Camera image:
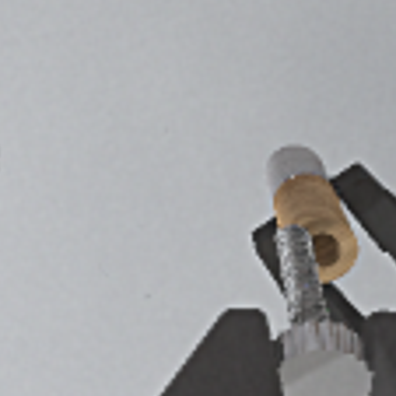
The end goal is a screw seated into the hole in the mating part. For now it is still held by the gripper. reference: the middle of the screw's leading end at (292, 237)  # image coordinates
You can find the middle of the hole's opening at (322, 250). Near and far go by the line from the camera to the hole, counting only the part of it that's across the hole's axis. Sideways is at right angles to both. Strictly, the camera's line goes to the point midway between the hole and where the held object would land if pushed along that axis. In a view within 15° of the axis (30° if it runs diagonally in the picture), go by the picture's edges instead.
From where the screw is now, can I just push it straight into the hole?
Not yet. Tilt the screw's rear end 4° right and 12° to the near side, pivoting on its tip. Shift the screw 4.0 mm right and 4.5 mm to the far side. Then guide it straight in.
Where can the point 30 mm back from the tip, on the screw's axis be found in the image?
(319, 373)
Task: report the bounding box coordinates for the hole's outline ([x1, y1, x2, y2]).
[303, 233, 341, 267]
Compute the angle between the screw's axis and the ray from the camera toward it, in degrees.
40°
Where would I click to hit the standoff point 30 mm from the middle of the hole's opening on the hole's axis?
(358, 351)
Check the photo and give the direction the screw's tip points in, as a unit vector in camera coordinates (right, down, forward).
[0.08, -0.50, 0.86]
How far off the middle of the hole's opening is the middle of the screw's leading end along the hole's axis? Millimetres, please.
0.8 mm
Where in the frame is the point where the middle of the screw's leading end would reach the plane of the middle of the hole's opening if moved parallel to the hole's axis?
(292, 235)
